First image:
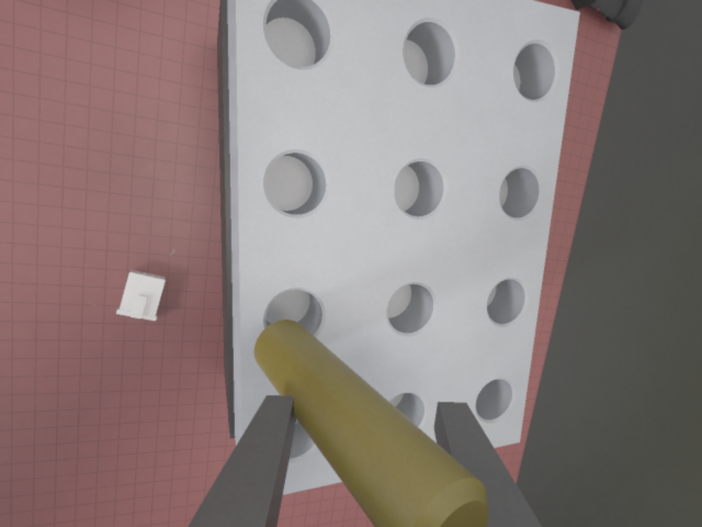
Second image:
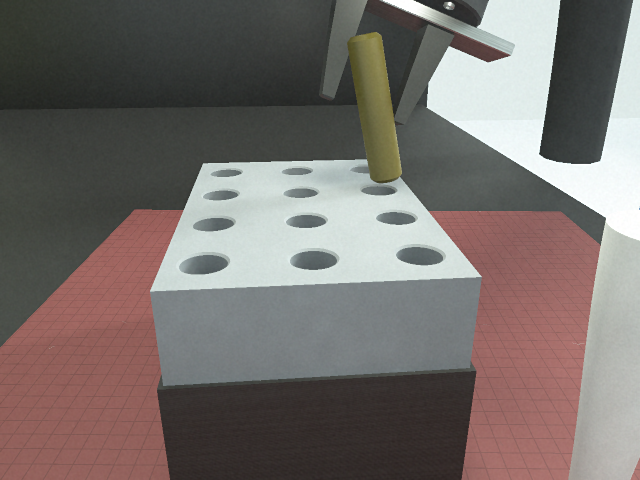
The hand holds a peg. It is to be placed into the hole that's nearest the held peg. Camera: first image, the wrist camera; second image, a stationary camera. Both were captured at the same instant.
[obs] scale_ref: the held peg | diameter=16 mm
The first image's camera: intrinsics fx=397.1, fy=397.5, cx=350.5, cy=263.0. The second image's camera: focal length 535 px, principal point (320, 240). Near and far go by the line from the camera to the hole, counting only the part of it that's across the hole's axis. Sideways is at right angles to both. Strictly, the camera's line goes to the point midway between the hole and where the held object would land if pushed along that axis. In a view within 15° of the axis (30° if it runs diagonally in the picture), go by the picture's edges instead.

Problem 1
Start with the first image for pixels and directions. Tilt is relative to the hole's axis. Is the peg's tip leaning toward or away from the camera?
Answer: It's leaning toward the camera.
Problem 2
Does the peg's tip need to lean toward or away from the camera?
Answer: It needs to lean away from the camera.
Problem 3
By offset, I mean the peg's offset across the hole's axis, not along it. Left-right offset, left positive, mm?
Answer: 7.3 mm
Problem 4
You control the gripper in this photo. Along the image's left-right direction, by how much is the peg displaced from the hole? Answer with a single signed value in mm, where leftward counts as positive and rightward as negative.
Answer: +7.3 mm
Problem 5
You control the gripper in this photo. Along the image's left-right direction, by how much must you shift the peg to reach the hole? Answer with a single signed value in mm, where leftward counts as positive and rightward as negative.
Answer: -7.3 mm
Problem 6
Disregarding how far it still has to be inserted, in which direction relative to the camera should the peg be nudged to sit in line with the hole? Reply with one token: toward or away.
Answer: toward
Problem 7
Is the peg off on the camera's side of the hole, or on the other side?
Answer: the other side
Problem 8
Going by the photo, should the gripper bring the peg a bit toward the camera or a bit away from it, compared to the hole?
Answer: A bit toward the camera, 3.1 mm.
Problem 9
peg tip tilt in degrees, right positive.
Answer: -9
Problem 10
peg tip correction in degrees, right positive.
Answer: 9
